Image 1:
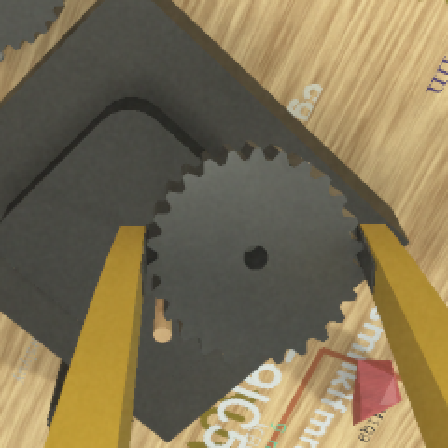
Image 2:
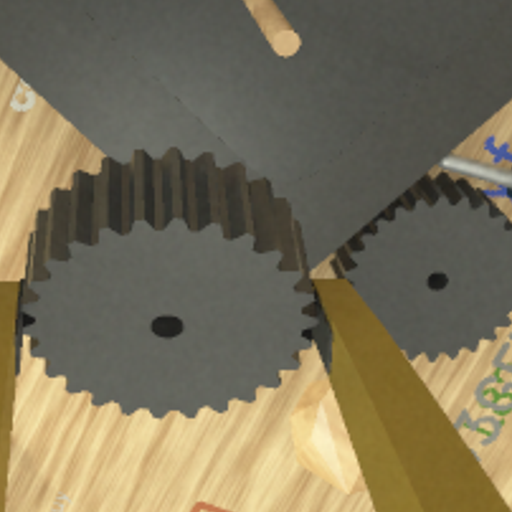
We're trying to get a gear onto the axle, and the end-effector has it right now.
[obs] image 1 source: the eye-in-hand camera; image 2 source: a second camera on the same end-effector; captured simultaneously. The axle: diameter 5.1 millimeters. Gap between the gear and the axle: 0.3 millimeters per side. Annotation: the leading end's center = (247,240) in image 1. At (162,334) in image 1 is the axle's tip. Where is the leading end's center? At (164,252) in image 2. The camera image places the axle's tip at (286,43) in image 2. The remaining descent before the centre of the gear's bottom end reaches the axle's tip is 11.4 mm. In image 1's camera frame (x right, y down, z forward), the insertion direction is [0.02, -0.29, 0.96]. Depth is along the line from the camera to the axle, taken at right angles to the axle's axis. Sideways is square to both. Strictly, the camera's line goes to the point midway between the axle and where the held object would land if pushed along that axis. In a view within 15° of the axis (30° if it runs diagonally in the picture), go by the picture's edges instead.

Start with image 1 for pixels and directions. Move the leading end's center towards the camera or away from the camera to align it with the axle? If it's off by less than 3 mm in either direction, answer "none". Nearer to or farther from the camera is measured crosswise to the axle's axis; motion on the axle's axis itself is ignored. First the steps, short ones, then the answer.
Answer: Image 1: leading end at (247,240), axle at (162,334)
Image 2: leading end at (164,252), axle at (286,43)
Let g be the gap along the axis, d the offset away from image 1's camera, and s the offset to the right in image 1
s ≈ 23.5 mm
In image 1 it looks -23.7 mm out along the axis: 0.6 g + 0.8 d - 0.07 s = -23.7
In image 2 it looks 20.4 mm out along the axis: 0.34 g - 0.79 d - 0.51 s = 20.4
Solving: g = 11.4 mm, d = -36.1 mm
=> Away
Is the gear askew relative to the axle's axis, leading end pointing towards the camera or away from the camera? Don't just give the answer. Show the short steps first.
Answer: If it were straight, the gear would be seen about 31° from end-on
It's seen about 14° from end-on
Its back end leans 31 - 14 = 17° towards the camera, so its leading end points away from the camera
=> Away
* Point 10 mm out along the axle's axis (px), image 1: (161,358)
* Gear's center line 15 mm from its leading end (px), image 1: (254,254)
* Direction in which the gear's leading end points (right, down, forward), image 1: [-0.02, 0.01, 1.00]
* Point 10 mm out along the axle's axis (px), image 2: (296,59)
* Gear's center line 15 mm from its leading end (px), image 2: (166,315)
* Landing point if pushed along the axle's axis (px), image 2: (159,225)
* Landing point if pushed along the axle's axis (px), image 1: (244,218)
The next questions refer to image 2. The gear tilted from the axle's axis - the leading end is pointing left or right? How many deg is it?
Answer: Right, 8 degrees
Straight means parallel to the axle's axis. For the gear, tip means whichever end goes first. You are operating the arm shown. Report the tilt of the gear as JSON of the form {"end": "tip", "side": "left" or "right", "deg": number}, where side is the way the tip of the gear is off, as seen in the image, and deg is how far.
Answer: {"end": "tip", "side": "right", "deg": 8}
